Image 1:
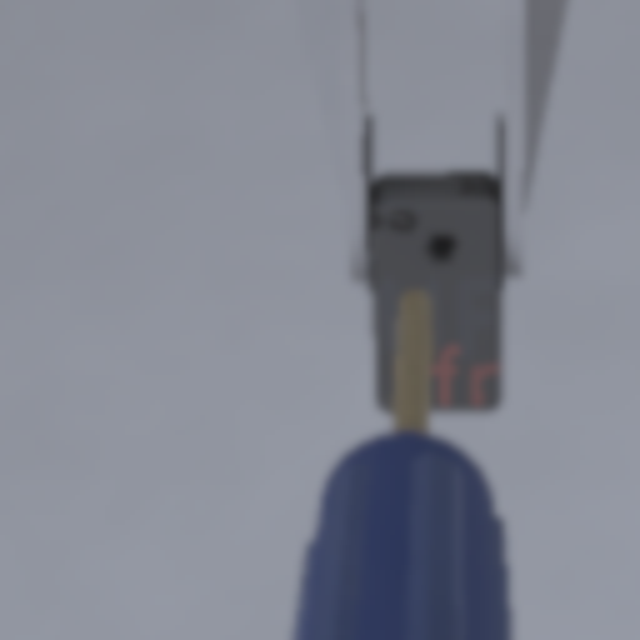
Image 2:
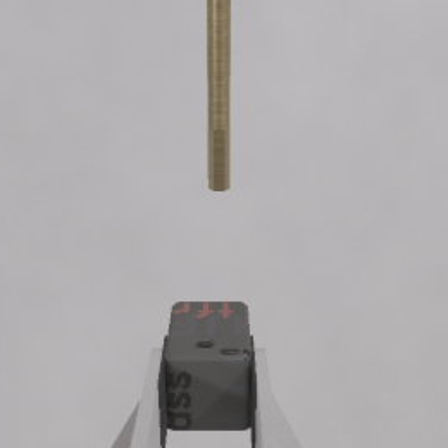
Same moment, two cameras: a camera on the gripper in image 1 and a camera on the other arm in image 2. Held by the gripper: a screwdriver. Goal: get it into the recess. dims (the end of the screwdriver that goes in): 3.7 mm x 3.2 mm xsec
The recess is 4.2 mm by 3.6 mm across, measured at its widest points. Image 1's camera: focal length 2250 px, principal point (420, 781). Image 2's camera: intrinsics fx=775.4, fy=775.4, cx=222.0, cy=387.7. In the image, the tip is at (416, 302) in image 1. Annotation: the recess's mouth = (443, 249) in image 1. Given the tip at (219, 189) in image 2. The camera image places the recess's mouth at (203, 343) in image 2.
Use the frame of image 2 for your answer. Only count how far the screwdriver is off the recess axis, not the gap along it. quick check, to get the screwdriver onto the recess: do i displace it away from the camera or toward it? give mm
away from the camera, 2.2 mm
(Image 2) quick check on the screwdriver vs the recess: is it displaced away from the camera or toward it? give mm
toward the camera, 2.2 mm
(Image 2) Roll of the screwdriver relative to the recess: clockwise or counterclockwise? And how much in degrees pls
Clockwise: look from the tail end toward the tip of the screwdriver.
Hard to tell from this view: somewhere between 11° clockwise and 26° counterclockwise. I'd look again from closer, or from another side.
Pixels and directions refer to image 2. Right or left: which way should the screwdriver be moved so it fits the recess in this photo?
left
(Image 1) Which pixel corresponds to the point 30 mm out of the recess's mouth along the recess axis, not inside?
(442, 320)
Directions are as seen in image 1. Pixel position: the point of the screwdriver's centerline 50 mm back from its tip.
(409, 458)
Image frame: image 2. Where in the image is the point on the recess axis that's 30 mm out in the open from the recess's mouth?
(201, 185)
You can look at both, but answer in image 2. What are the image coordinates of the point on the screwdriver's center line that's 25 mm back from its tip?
(218, 27)
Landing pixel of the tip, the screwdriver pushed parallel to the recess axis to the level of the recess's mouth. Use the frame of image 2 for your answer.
(219, 348)
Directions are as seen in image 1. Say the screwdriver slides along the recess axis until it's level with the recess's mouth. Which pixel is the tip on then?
(418, 232)
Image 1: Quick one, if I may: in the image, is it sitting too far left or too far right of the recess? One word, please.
left
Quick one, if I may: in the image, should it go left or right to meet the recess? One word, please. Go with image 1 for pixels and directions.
right
